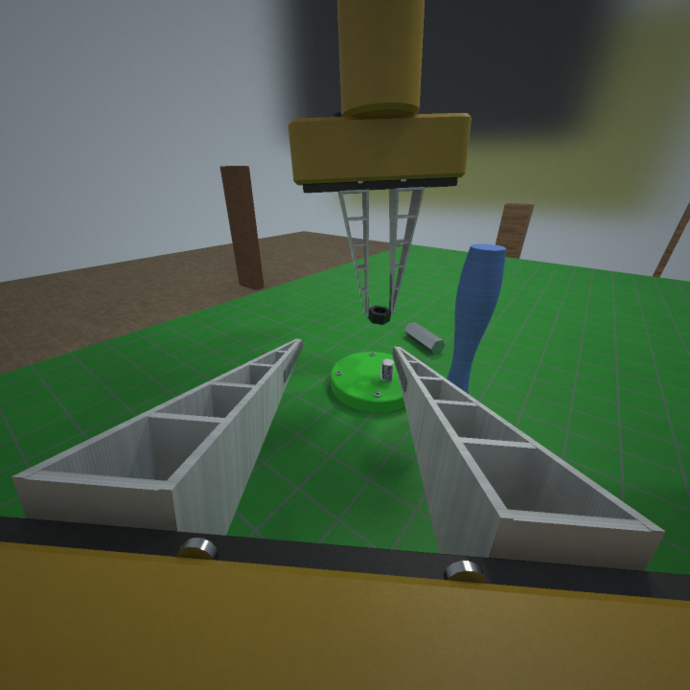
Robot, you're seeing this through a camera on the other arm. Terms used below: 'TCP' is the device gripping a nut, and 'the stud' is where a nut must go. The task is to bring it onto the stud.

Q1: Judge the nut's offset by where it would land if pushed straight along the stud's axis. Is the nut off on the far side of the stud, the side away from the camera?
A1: Yes
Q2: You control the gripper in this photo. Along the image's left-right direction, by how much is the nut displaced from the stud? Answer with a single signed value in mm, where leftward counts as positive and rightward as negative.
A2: +12 mm
